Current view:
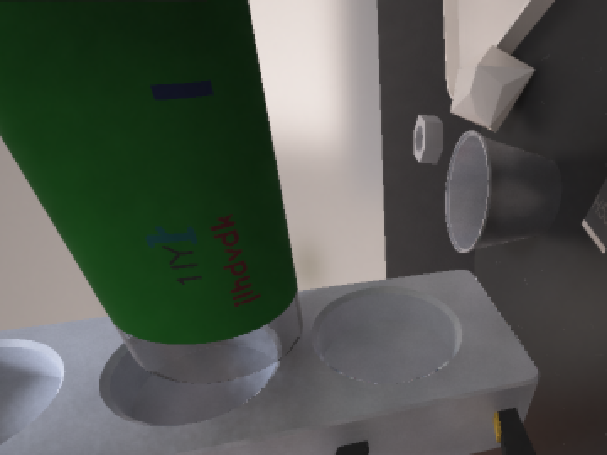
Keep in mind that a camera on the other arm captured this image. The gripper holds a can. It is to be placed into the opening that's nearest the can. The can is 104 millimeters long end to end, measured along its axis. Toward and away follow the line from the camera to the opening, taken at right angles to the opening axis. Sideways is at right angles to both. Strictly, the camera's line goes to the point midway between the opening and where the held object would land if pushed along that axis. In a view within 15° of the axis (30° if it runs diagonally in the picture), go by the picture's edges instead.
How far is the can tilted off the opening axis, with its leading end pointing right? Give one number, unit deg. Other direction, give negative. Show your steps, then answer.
Leading end at (223, 332)
50 mm back along its center line: (159, 156)
If it were straight, that would be at (148, 158)
The difference has a component of 11.7 px right
At about 4.85 px/mm, that's 11.7 / 4.85 = 2.4 mm
Its rear end leans asin(2.4 / 50) = 3° that way, so its leading end points left
=> -3

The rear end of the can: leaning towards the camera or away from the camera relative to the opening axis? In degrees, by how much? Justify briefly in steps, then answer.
If it were straight, the can would be seen about 54° from end-on
It's seen about 54° from end-on
Its rear end leans 54 - 54 = 0°
=> 0 deg
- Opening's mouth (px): (195, 360)
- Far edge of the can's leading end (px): (203, 295)

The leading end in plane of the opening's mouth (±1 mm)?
No
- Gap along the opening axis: 10.8 mm
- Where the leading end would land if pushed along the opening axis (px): (233, 357)
